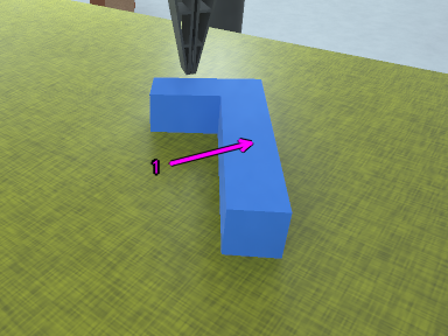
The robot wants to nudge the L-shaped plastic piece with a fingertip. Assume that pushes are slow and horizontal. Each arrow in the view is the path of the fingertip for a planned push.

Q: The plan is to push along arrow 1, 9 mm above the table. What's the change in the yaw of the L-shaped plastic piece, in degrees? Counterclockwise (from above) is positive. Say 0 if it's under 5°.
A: 17
